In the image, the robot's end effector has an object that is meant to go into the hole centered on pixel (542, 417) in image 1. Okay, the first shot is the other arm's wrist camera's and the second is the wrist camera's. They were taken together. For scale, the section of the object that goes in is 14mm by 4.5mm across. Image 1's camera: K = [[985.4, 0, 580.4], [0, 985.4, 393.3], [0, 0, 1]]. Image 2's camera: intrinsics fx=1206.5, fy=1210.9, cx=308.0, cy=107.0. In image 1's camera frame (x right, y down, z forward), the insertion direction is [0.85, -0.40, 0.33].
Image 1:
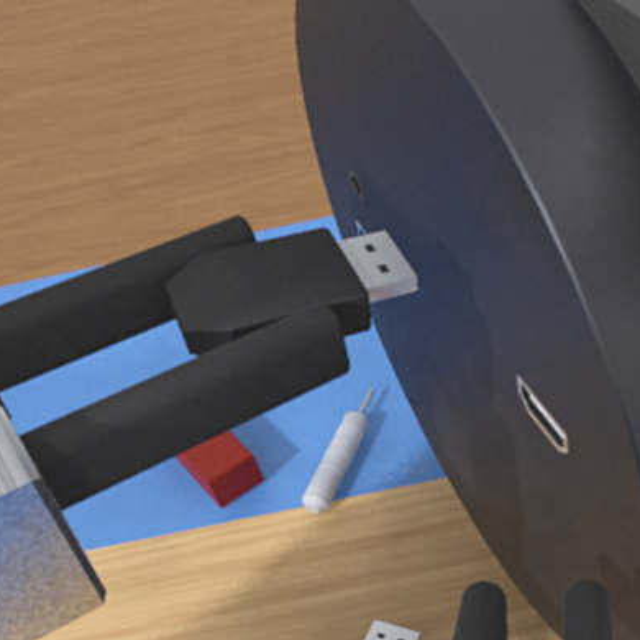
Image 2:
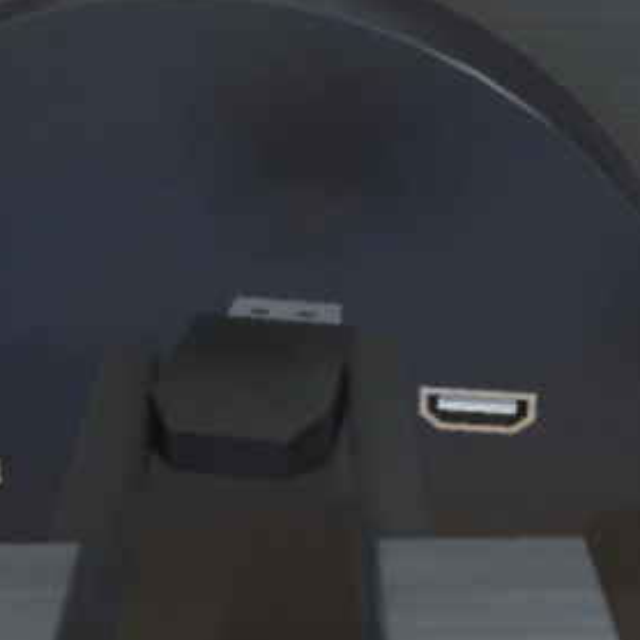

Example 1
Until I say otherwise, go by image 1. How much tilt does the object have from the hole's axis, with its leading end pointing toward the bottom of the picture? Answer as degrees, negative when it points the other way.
7

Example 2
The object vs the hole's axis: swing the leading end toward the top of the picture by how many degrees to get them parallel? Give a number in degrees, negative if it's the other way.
7
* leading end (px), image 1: (402, 263)
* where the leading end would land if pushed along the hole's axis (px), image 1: (458, 241)
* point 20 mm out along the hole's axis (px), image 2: (477, 504)
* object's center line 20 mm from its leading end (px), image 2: (257, 386)
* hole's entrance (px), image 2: (476, 410)
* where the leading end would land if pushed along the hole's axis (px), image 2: (299, 277)
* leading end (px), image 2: (289, 315)
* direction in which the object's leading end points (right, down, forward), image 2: [0.17, -0.24, 0.96]
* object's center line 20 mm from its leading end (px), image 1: (281, 293)
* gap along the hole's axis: 10.3 mm

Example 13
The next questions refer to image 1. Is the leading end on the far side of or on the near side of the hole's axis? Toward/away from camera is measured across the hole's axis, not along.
far side

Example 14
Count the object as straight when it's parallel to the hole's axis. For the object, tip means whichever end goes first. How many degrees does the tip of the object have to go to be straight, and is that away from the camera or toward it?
3°, toward the camera
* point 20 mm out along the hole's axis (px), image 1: (434, 468)

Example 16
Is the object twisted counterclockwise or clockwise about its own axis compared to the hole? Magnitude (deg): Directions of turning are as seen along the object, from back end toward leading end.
0°
